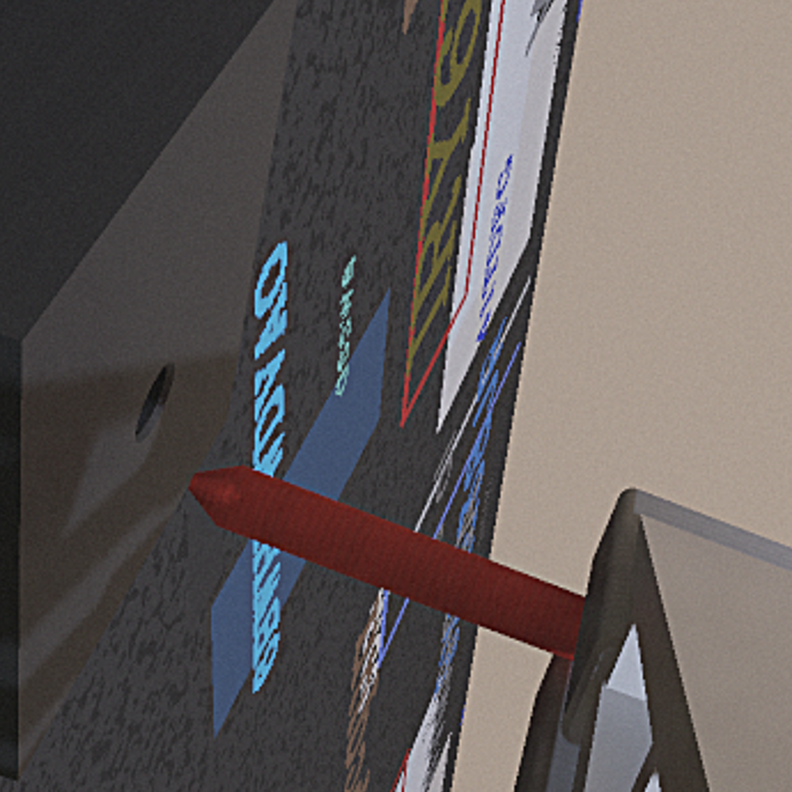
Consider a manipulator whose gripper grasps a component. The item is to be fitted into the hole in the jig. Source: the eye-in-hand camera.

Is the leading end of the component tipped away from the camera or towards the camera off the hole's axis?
away

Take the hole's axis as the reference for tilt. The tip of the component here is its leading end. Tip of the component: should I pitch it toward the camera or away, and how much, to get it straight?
Toward, 3°

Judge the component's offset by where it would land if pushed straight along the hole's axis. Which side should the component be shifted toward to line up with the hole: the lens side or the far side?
the lens side
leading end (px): (192, 481)
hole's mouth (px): (155, 402)
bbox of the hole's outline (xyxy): [138, 366, 172, 437]
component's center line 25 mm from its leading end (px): (525, 608)
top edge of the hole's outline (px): (170, 366)
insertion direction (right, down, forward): [-0.92, -0.36, -0.13]
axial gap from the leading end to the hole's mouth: 4.1 mm
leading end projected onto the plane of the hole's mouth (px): (136, 460)
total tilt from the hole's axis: 3°
